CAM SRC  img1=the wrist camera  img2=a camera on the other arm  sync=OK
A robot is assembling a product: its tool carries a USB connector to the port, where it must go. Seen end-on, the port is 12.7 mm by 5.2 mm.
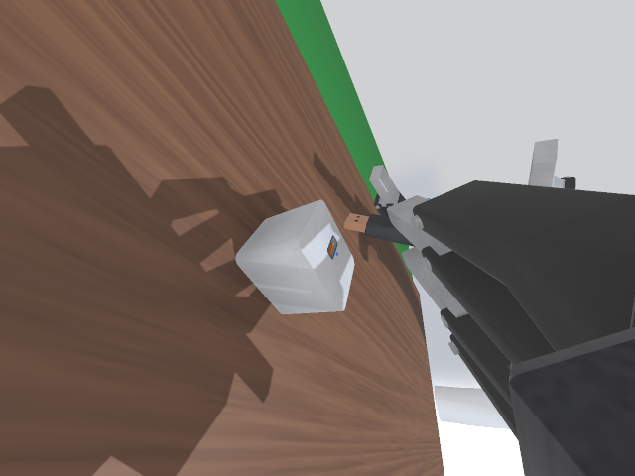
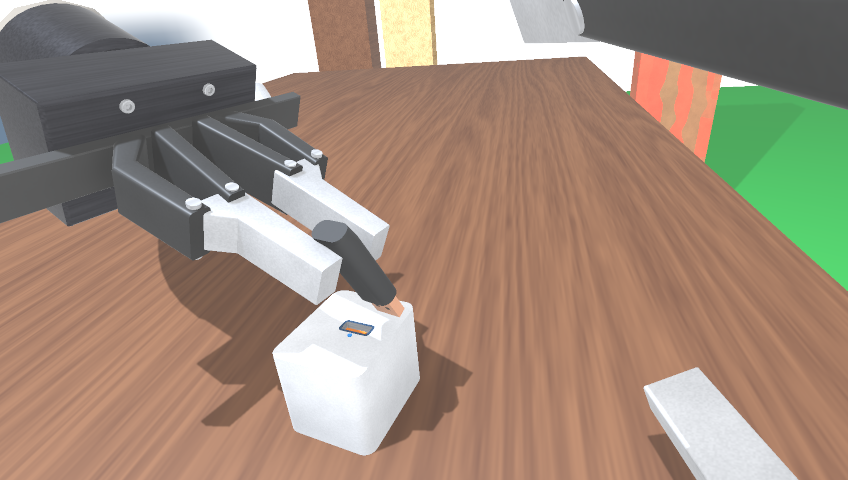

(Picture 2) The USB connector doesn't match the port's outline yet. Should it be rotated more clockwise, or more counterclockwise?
It should be rotated more counterclockwise.
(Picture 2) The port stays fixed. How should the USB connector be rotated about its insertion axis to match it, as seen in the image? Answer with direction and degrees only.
counterclockwise 9 degrees
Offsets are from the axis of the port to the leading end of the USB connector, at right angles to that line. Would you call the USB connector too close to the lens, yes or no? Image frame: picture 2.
Yes
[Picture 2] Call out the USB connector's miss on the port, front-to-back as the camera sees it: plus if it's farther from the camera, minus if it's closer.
-3 mm
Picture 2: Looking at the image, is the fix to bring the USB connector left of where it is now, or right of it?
The fix is to bring it left.
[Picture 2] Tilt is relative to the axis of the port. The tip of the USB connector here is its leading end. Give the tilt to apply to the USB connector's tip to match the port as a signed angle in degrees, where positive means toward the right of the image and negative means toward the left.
-20°
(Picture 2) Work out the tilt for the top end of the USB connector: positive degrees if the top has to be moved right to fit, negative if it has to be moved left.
+20°
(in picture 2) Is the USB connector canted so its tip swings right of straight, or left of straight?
Right
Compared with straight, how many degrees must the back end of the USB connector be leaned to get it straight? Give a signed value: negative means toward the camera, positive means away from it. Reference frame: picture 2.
+19°
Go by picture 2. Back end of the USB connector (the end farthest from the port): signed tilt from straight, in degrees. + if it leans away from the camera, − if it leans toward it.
-19°
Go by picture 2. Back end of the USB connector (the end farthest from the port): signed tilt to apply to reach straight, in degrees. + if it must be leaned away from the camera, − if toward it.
19°
